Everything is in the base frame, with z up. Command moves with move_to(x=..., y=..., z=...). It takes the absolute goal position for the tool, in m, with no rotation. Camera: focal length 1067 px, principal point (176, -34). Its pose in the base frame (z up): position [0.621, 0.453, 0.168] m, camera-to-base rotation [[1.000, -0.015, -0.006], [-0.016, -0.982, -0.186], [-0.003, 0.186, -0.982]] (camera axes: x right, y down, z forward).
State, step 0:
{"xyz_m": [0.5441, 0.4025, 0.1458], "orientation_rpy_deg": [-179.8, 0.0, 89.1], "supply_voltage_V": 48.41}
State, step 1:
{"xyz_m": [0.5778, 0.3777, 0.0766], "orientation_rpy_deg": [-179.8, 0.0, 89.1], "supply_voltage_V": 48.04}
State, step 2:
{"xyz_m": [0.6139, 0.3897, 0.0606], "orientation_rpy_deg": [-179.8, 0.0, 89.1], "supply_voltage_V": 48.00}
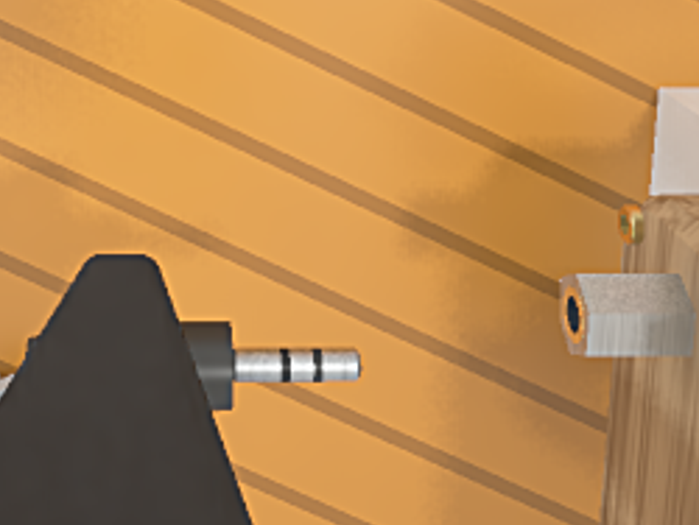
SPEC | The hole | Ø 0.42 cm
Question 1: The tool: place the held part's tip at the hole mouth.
move_to(x=0.6409, y=0.3895, z=0.0503)
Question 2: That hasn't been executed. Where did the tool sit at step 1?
[0.5778, 0.3777, 0.0766]
